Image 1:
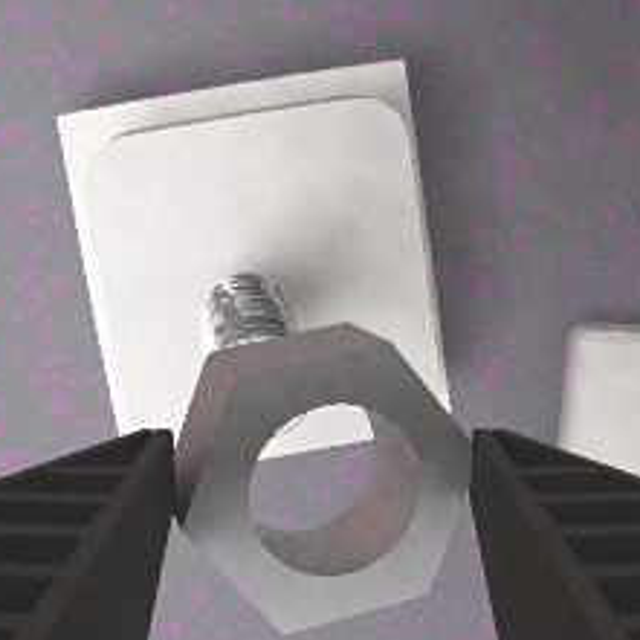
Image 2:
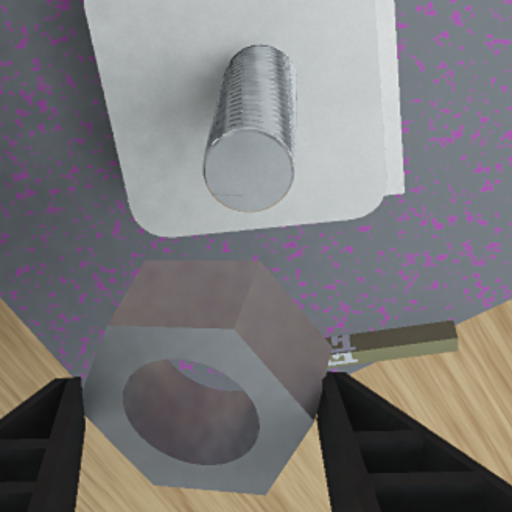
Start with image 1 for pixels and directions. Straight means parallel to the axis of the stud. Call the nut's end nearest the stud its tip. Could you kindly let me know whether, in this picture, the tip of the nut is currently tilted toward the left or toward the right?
The tip is tilted toward the left.
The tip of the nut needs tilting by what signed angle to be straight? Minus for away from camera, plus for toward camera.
+2.2°
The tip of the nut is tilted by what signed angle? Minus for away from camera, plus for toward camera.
-2.2°
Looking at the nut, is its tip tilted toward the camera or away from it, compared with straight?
away
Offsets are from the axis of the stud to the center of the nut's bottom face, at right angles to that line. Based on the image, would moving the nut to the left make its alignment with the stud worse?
No
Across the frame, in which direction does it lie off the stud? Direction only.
right
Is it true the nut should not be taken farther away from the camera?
No
